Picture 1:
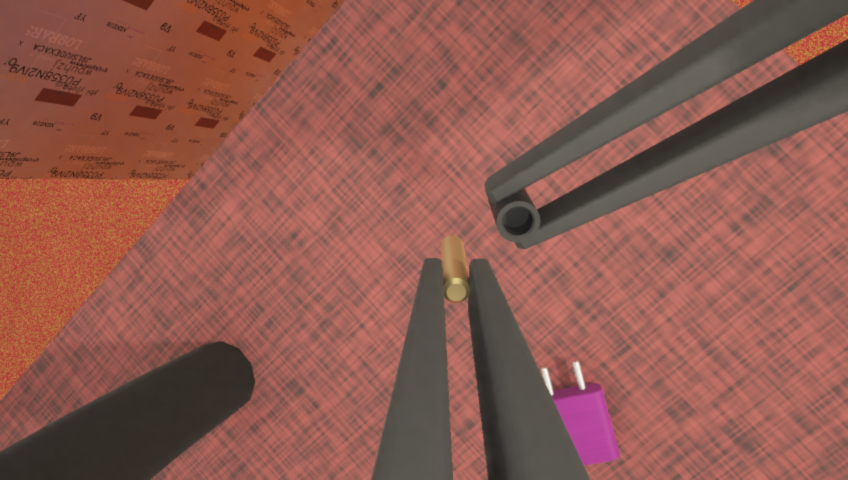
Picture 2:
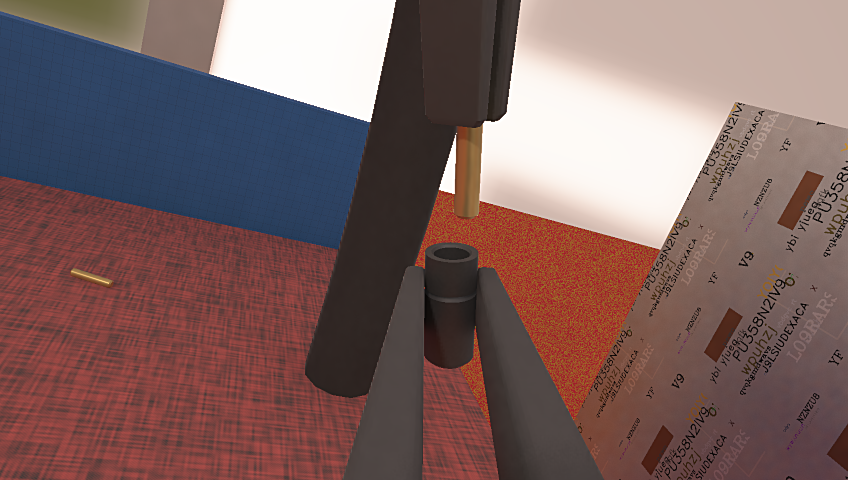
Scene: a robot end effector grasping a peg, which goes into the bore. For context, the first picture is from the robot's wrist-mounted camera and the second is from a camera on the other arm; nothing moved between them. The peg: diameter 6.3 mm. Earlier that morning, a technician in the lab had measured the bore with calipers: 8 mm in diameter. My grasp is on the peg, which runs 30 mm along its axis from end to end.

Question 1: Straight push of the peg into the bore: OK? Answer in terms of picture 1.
Not yet. Move the peg 19.0 mm right and 0.9 mm closer to the camera. Then guide it straight in.
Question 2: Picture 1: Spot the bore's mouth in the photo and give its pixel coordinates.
(518, 222)
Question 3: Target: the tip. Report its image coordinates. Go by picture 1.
(452, 245)
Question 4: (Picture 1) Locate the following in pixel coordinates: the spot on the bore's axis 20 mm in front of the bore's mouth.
(529, 248)
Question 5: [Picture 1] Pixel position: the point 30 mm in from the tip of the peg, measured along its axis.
(456, 292)
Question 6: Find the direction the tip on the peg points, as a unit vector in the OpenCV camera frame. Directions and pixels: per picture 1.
[0.02, -0.35, 0.94]
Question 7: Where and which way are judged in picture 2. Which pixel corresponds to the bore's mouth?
(451, 251)
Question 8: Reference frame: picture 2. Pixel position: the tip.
(466, 216)
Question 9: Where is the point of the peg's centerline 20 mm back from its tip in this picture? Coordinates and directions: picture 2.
(469, 136)
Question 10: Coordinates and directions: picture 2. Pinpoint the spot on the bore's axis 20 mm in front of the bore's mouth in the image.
(454, 163)
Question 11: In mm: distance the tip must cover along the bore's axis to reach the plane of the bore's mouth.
2.1 mm
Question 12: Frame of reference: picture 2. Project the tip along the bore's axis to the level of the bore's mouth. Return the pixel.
(465, 224)
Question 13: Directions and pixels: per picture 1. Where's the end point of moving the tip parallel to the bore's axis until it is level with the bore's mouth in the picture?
(451, 242)
